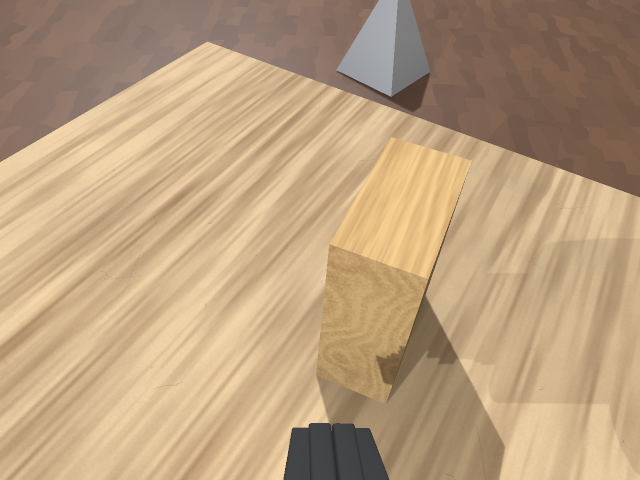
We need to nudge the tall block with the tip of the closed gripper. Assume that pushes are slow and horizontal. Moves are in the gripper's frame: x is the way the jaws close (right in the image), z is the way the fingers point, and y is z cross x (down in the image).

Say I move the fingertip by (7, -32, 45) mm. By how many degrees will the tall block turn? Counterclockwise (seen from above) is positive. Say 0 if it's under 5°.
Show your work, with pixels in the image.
The push goes from (330, 450) to (347, 276).
In the image, it goes mostly up.
The center of mass is at (388, 275). Projected to the push's height, it's at (392, 260).
The push's line passes left of the center of mass.
Pushing up, left of the center of mass, turns it clockwise.
Answer: -9

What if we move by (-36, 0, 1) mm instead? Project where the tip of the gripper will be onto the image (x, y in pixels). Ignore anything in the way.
(183, 445)

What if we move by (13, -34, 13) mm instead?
(381, 303)
